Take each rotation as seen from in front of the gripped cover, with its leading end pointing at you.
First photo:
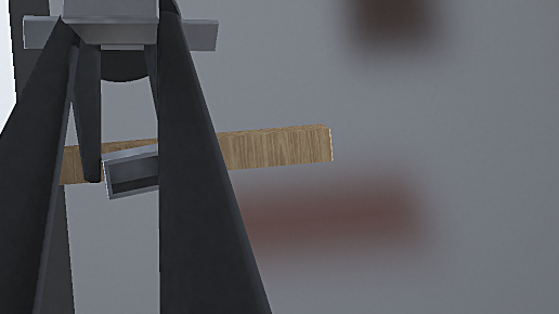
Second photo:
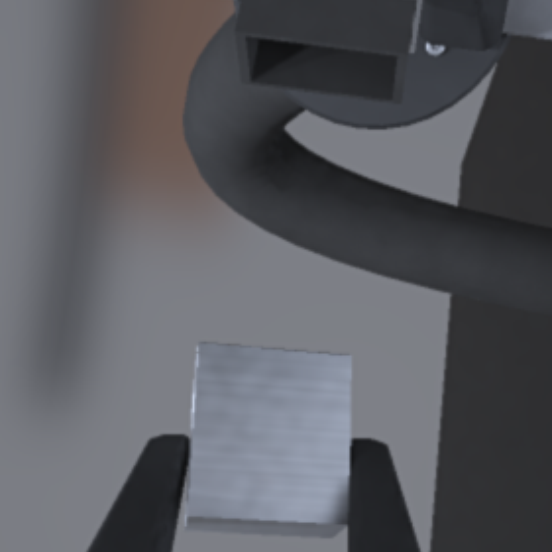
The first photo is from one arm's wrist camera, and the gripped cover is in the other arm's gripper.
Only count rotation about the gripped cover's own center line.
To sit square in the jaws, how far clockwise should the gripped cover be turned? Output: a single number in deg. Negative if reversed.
10
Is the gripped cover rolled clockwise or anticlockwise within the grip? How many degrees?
10 deg anticlockwise
